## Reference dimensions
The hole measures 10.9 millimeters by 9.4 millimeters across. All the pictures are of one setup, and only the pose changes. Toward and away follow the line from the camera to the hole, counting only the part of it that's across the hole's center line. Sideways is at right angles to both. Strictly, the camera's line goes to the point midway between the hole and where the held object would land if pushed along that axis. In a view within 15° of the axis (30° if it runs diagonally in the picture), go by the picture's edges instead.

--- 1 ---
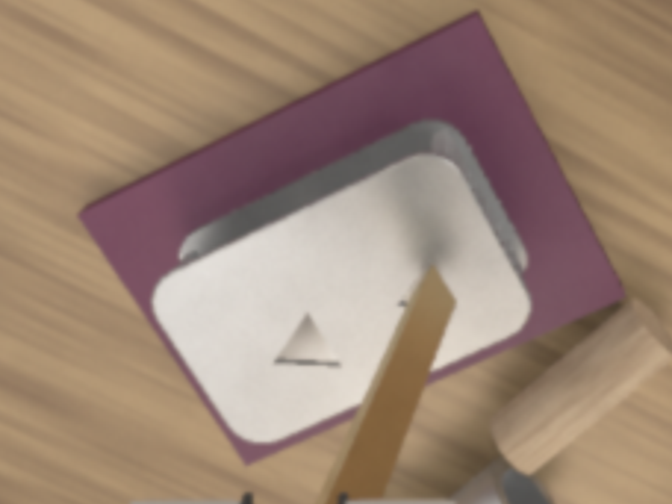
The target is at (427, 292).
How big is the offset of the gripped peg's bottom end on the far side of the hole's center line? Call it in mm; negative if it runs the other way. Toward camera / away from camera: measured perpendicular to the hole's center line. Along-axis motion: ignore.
-4.4

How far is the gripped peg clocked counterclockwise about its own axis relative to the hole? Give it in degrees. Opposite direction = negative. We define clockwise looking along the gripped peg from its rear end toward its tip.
2.7

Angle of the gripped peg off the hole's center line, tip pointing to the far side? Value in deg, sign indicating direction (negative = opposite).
-7.2
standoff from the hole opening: 5.5 mm

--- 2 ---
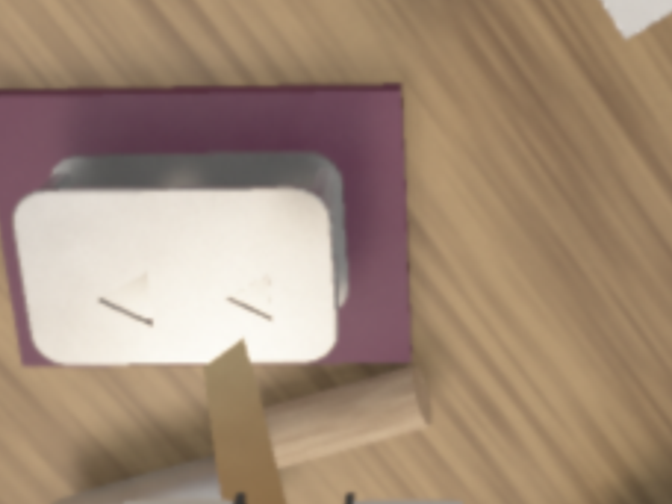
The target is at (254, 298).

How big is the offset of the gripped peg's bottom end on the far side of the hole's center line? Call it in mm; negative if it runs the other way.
-3.9

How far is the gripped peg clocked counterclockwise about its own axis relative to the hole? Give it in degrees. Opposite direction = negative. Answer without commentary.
-0.8

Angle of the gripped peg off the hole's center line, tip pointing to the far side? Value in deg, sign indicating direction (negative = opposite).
16.5
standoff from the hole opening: 26.9 mm

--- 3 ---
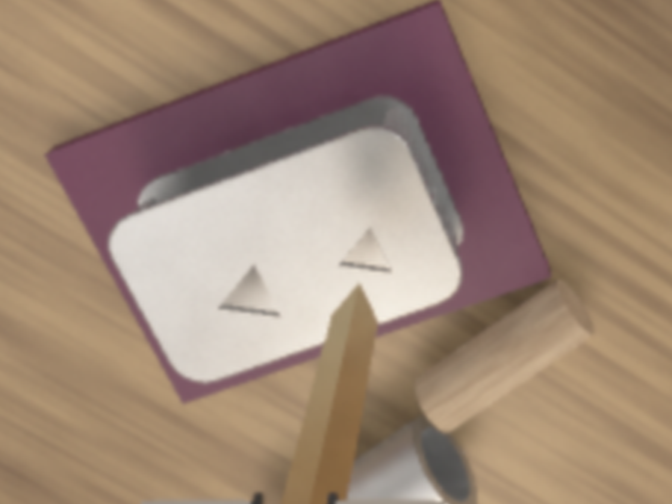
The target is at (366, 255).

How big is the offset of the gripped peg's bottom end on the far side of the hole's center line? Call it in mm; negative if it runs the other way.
0.1

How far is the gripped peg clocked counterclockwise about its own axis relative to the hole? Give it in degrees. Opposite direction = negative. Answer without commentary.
0.0

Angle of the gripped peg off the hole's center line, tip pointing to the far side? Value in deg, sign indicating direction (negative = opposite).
-0.1
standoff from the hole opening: 18.5 mm

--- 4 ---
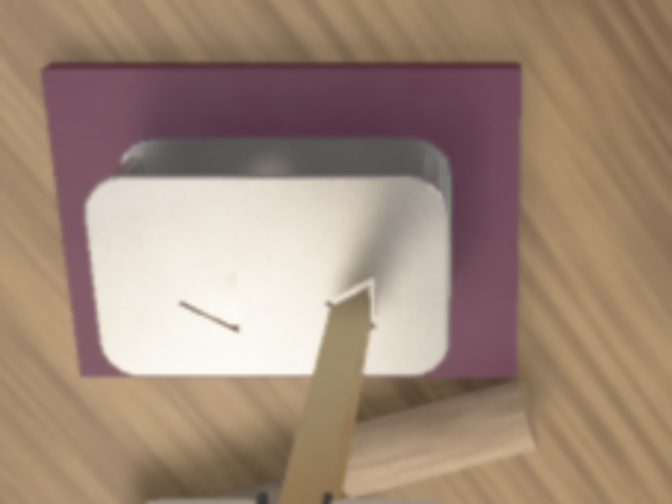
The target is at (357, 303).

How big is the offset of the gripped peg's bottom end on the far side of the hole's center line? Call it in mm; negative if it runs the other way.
0.0

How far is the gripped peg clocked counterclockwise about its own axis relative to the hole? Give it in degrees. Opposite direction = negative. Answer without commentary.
0.0

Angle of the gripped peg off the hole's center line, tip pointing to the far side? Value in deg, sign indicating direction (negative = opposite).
0.0
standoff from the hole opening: 0.9 mm

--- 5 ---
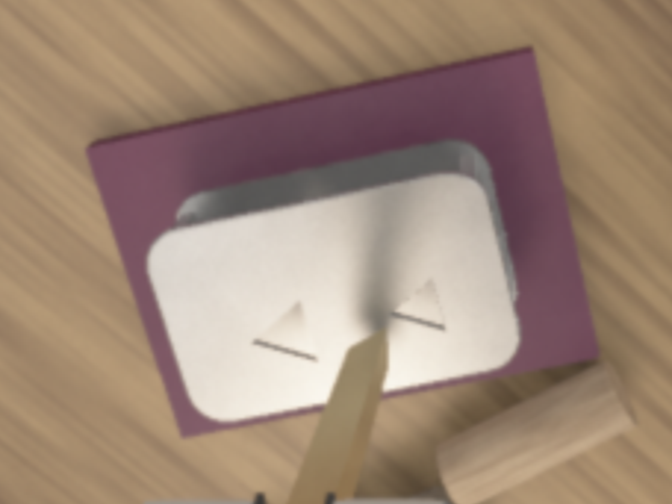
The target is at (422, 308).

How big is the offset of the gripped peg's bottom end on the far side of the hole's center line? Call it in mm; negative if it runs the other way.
7.5

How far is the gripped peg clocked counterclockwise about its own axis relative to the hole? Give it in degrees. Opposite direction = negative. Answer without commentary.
-12.8

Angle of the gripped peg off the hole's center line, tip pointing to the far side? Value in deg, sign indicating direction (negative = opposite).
5.4
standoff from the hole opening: 3.6 mm

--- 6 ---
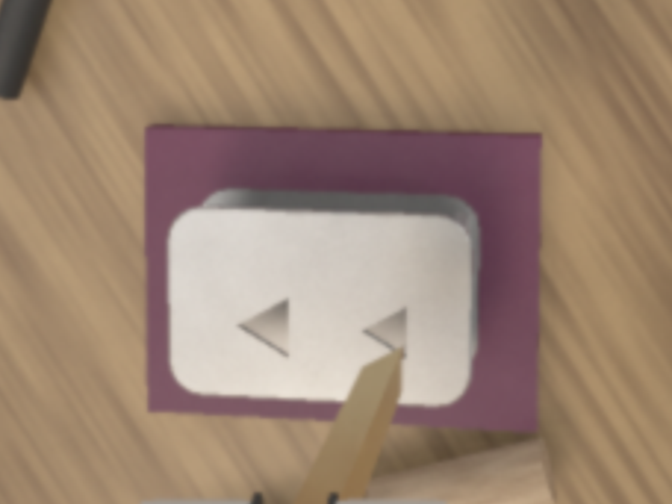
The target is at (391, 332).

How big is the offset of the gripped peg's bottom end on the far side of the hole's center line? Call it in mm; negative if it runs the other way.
-3.6

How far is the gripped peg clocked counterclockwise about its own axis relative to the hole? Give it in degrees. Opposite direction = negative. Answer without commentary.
-0.9

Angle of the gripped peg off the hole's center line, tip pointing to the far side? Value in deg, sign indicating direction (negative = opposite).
0.0
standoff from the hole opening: 23.7 mm

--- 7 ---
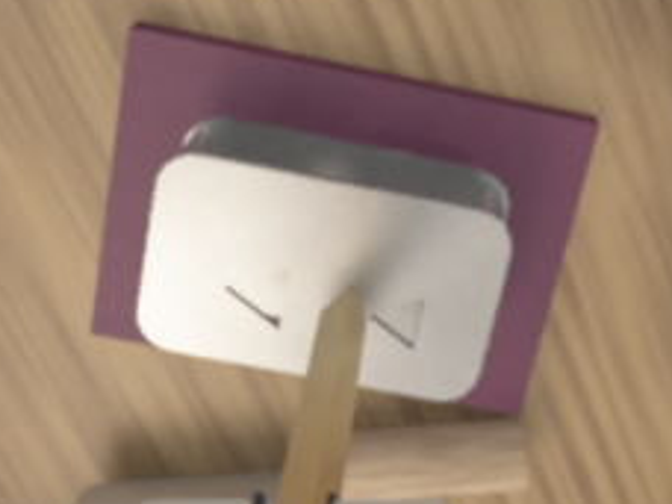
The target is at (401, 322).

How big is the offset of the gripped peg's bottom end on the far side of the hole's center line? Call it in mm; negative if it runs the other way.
-2.6

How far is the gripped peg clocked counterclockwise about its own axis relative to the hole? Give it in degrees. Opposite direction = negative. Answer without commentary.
26.7

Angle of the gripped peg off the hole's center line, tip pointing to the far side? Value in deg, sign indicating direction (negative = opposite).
0.0
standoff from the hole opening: 1.3 mm

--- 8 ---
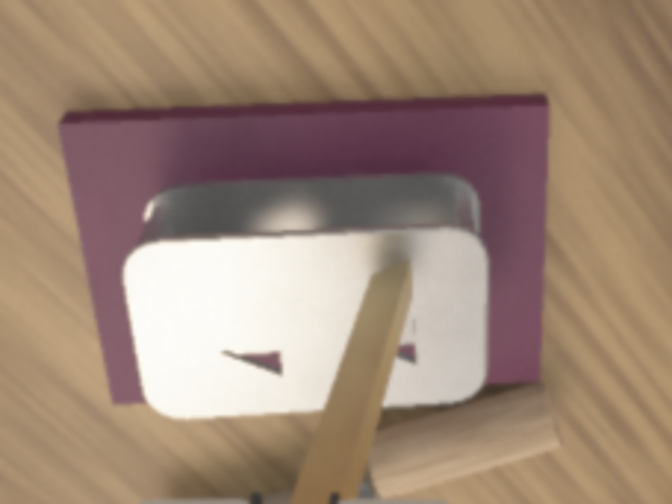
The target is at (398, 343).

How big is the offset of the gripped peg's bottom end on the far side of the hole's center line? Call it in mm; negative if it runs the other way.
-16.1

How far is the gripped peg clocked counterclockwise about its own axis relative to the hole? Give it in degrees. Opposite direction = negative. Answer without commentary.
-0.4

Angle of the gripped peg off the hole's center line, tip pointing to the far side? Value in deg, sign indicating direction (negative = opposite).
0.3
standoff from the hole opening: 1.1 mm
